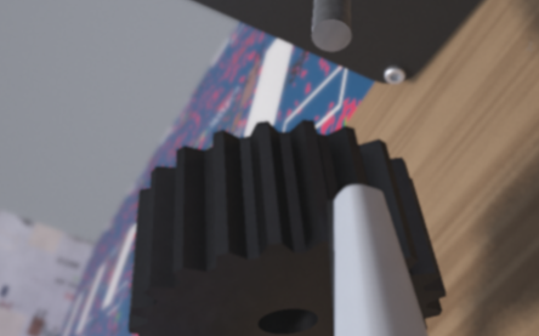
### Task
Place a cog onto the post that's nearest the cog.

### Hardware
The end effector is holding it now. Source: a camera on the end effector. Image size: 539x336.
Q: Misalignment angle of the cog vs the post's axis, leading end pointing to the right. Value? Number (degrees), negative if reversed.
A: -10.4

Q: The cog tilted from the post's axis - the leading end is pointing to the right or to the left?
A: Left

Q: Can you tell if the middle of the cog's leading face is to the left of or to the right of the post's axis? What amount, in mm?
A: 7 mm left

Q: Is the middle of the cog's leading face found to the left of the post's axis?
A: Yes

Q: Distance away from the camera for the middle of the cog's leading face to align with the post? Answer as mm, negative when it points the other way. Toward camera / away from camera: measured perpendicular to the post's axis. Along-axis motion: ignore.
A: -9

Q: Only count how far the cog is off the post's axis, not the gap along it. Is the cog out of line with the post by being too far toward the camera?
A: No

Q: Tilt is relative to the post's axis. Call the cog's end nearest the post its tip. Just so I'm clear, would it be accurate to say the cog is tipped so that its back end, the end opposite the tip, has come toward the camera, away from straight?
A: No

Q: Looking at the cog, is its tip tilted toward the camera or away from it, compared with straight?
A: toward
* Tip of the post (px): x=331, y=35
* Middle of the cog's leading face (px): x=275, y=208
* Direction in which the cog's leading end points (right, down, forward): [-0.08, -0.71, 0.70]
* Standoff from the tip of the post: 30 mm
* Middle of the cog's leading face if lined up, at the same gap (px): x=327, y=169
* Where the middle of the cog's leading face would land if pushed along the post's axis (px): x=290, y=74
